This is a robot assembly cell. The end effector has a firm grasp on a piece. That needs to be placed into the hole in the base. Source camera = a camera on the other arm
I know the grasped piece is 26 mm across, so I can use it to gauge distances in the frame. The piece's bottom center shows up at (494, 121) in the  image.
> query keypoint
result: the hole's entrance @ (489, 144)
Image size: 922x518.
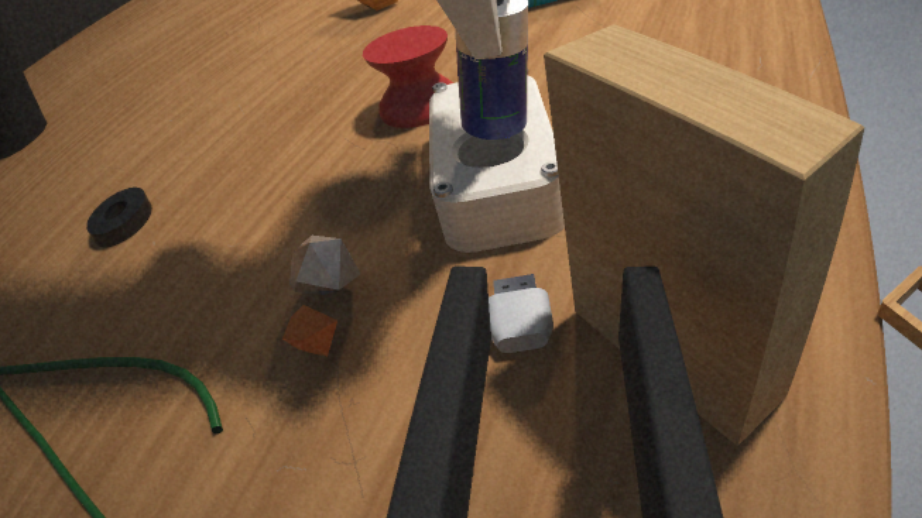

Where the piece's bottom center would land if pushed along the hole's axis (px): (496, 135)
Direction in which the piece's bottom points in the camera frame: [-0.03, 0.78, 0.63]
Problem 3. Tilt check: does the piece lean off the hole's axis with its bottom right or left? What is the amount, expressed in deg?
Left, 7°
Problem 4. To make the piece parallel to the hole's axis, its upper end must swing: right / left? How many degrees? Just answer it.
Left, 7°
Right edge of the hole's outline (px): (523, 138)
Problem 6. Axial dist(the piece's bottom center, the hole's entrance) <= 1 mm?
No
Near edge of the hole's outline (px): (493, 163)
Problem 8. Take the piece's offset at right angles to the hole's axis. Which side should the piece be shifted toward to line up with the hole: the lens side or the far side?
the lens side
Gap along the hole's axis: 0.65 cm
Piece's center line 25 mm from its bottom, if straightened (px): (483, 64)
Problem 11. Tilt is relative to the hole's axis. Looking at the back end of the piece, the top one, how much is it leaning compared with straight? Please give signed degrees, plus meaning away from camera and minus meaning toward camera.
-3°
